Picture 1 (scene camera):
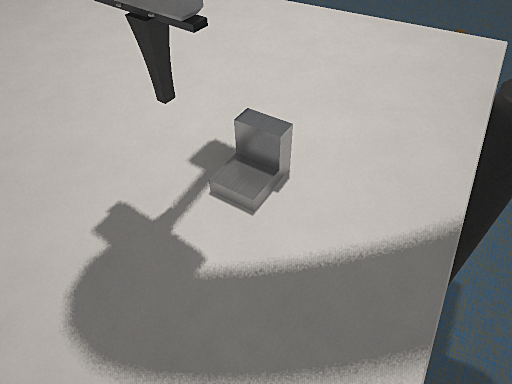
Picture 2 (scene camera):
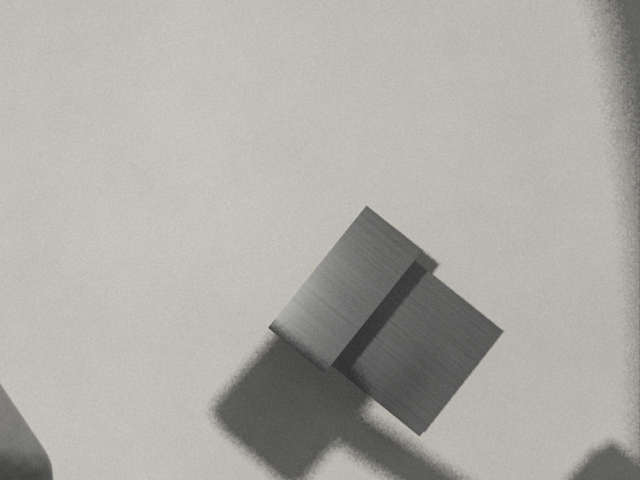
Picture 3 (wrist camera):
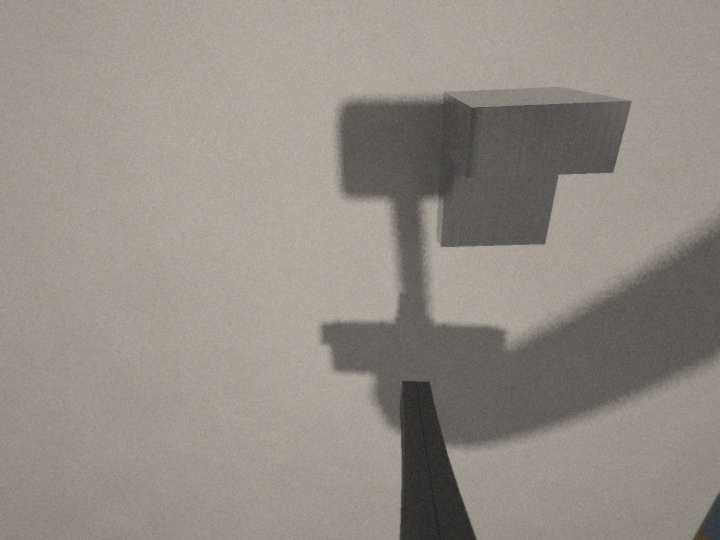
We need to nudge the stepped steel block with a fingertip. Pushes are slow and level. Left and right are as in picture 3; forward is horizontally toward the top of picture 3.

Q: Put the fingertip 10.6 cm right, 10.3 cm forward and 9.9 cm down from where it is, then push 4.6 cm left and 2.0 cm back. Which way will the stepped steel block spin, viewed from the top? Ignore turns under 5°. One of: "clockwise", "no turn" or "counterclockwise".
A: counterclockwise
